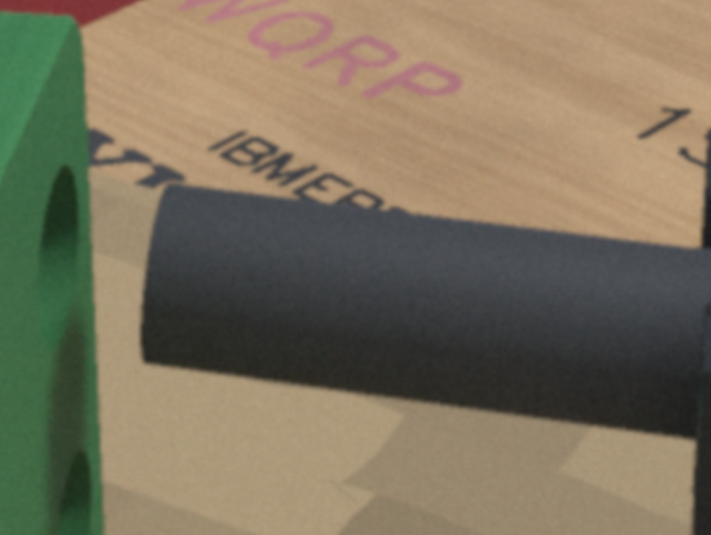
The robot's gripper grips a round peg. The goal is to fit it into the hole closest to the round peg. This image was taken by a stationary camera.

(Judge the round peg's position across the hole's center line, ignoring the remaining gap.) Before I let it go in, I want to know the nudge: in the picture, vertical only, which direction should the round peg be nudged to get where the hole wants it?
Up
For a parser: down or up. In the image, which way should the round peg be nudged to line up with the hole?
up
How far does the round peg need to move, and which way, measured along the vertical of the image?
0.7 mm toward the top
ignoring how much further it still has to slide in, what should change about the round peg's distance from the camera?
make it closer
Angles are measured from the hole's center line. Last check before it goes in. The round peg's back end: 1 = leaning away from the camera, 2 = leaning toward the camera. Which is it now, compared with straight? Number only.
1
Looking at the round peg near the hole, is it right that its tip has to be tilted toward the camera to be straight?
No
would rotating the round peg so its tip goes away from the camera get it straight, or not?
yes
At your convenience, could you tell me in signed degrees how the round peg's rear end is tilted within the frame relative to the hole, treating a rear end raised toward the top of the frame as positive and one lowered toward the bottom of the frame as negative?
-3°
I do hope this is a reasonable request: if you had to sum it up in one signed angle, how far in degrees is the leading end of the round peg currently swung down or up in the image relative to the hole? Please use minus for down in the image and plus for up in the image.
+3°
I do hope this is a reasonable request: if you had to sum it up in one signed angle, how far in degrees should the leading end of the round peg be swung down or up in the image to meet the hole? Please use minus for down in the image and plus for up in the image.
-3°
